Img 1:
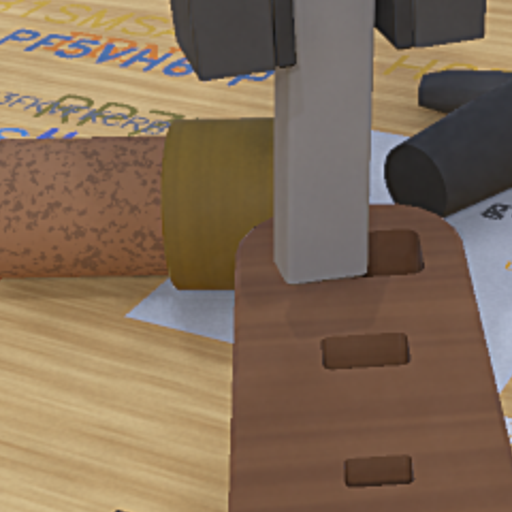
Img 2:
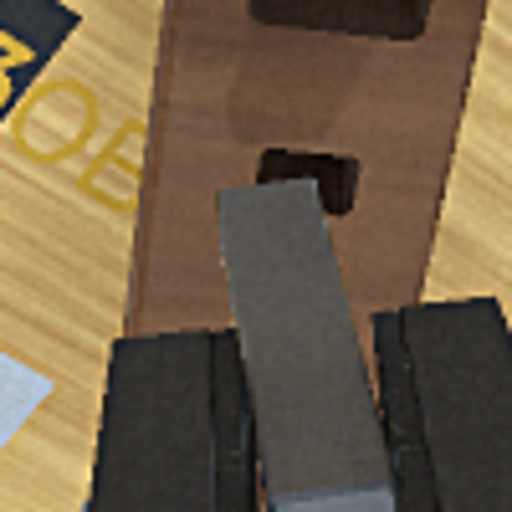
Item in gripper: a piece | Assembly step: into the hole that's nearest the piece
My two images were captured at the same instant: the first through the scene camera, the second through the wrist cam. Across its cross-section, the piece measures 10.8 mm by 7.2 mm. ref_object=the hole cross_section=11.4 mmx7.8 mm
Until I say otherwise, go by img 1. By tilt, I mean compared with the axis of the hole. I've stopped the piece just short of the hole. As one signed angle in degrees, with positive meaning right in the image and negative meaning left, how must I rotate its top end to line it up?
-4°
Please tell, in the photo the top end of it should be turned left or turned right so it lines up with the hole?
left
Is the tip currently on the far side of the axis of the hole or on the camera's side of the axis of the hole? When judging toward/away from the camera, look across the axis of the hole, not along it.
Far side
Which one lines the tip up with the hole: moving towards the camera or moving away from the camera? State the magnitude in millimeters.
2.3 mm towards
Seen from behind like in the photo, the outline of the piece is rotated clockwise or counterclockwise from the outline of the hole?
counterclockwise
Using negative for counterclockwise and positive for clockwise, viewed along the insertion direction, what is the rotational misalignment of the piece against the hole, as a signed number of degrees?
-14°
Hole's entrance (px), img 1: (365, 350)
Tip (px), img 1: (320, 270)
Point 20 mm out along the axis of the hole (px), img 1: (359, 216)
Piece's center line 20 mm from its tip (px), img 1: (322, 127)
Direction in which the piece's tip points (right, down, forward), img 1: [-0.03, 0.90, 0.43]
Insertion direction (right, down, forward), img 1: [0.04, 0.89, 0.45]
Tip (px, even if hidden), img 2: (267, 210)
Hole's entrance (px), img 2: (306, 182)
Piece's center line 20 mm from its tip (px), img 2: (289, 313)
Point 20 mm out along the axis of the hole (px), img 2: (318, 278)
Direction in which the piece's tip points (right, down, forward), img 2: [-0.18, -0.57, 0.80]
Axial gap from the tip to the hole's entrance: 11.2 mm
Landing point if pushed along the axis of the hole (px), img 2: (263, 159)
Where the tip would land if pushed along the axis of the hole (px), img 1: (324, 343)
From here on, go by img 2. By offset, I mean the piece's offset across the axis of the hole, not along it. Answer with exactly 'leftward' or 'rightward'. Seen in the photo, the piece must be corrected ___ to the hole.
rightward
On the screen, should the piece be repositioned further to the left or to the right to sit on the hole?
It should be repositioned further to the right.
